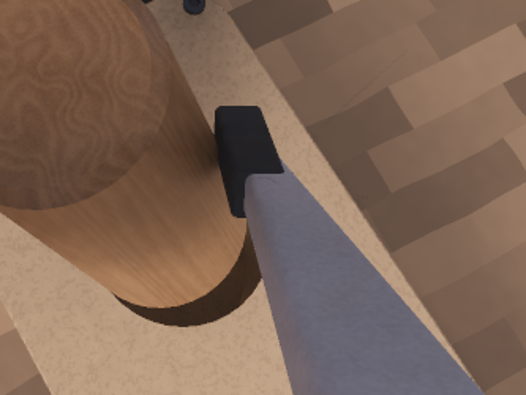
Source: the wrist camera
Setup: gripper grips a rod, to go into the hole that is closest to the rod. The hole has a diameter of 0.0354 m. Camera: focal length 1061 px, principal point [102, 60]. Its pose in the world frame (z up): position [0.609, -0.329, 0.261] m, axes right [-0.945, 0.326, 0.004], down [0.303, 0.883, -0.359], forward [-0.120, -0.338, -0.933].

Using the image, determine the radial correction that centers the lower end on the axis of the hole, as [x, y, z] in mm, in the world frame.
[-3.9, 1.2, 0.0]
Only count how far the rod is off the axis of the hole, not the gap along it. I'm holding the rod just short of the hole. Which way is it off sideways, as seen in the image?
Left.
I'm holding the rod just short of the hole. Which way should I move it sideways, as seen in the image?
Right.
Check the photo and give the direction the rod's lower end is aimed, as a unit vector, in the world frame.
[-0.23, 0.10, -0.97]
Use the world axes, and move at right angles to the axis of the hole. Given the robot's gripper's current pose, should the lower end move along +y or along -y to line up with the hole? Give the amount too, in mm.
1.2 mm +y
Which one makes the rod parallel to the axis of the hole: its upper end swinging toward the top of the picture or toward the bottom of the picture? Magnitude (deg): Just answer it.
1 degree down
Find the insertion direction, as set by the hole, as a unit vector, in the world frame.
[0.00, 0.00, -1.00]
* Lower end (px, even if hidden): [163, 223]
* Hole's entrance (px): [180, 234]
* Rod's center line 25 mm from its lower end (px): [133, 188]
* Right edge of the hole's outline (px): [270, 235]
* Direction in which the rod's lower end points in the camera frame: [0.24, 0.37, 0.90]
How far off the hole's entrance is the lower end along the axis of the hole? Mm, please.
Hard to tell from nearly end-on: roughly 2 to 24 mm. A look from the side would help.
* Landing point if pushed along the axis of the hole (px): [159, 235]
